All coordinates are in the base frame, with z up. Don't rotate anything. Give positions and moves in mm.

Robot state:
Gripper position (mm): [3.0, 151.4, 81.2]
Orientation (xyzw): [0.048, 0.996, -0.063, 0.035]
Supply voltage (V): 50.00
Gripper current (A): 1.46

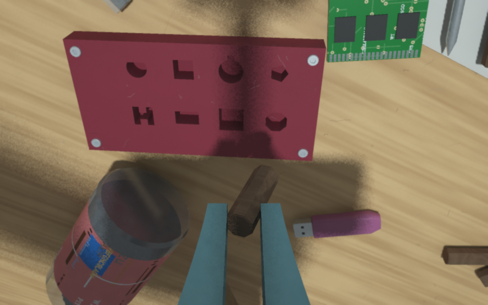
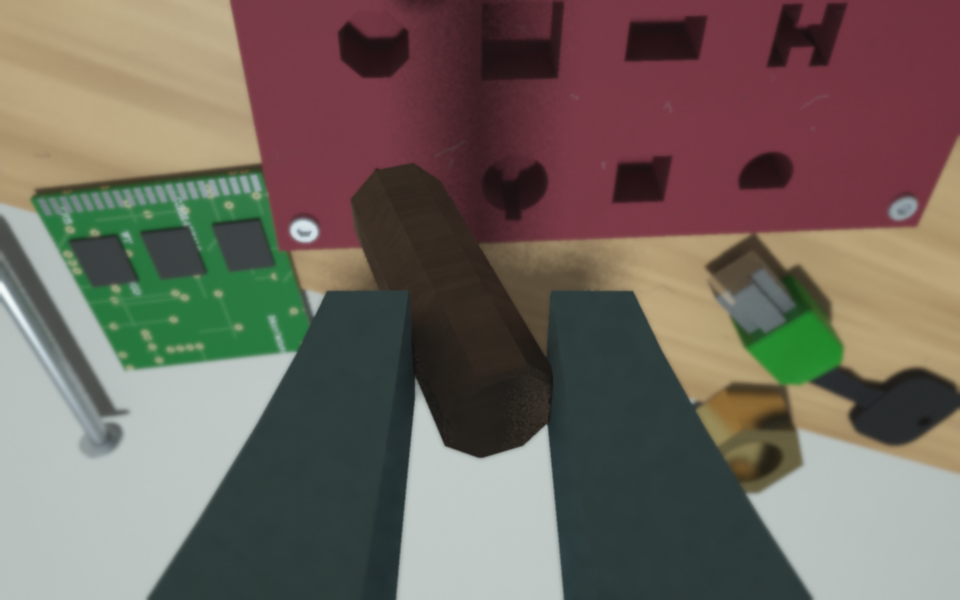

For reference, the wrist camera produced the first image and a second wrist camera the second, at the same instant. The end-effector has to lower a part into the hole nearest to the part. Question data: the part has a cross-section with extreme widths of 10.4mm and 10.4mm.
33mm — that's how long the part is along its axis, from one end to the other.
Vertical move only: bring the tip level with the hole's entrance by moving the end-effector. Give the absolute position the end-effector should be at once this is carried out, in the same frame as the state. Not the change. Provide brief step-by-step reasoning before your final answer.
Now at [3.0, 151.4, 81.2]
Move by [0.0, 0.0, -44.6]
x: 3.0 + 0.0 = 3.0
y: 151.4 + 0.0 = 151.4
z: 81.2 - 44.6 = 36.6
=> [3.0, 151.4, 36.6]
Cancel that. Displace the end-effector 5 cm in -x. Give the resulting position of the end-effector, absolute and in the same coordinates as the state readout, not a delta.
[-47.0, 151.4, 81.2]
